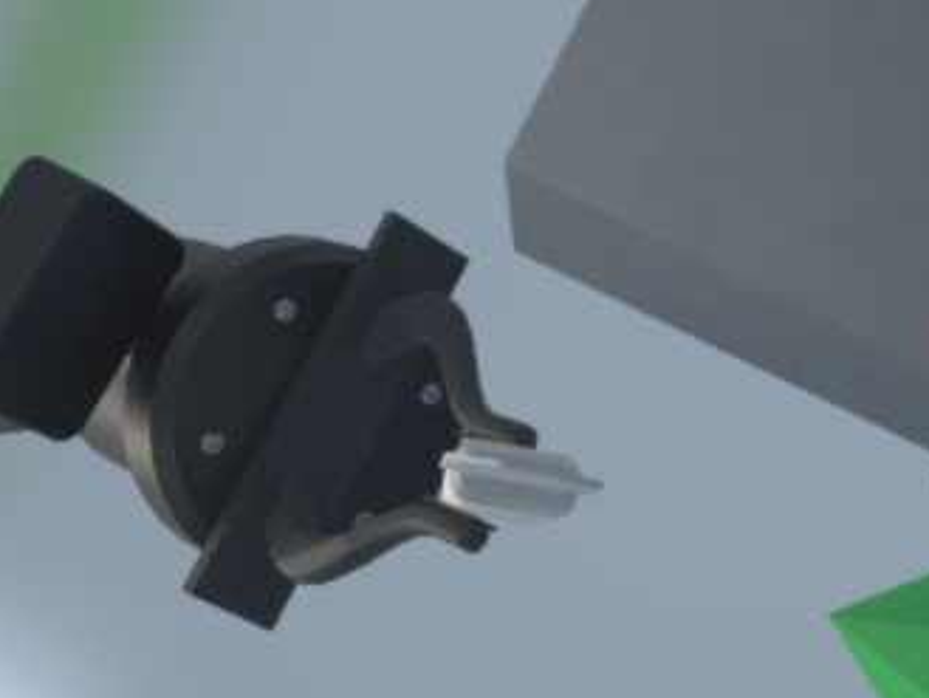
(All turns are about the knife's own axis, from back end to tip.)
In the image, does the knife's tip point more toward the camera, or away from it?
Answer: toward

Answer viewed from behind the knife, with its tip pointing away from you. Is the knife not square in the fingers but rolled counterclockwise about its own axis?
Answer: no

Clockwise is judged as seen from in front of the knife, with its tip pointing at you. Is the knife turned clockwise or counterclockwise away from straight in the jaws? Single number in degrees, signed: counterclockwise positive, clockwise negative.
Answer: 16

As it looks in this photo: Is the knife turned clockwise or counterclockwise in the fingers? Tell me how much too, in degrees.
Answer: counterclockwise, 16°
